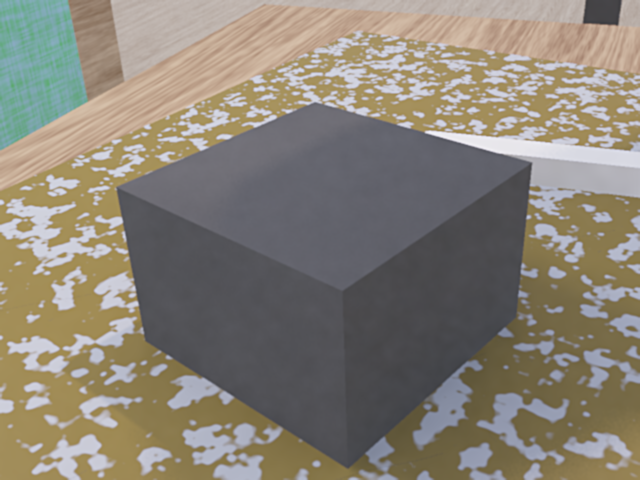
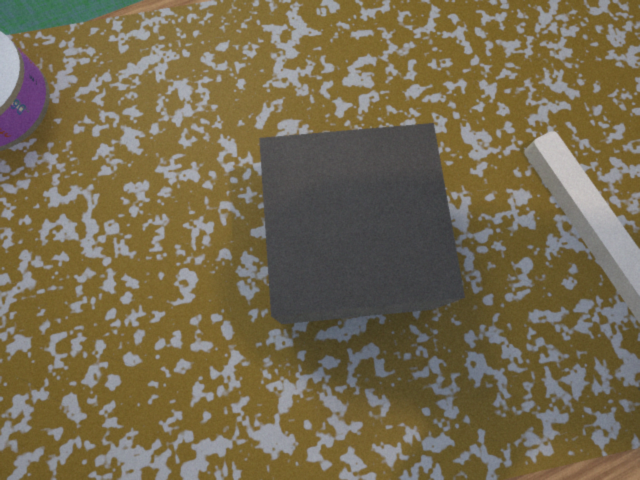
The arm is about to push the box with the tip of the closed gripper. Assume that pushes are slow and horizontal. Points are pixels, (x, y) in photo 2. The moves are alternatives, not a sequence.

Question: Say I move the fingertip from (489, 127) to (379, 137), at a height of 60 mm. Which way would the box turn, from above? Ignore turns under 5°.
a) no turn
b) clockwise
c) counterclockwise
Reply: c

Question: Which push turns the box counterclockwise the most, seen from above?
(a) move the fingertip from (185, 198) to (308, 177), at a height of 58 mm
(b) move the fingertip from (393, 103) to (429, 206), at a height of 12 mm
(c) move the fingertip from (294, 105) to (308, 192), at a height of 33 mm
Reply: (c)

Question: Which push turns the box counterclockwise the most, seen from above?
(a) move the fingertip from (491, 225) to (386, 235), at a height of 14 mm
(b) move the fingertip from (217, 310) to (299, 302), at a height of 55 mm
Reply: (b)
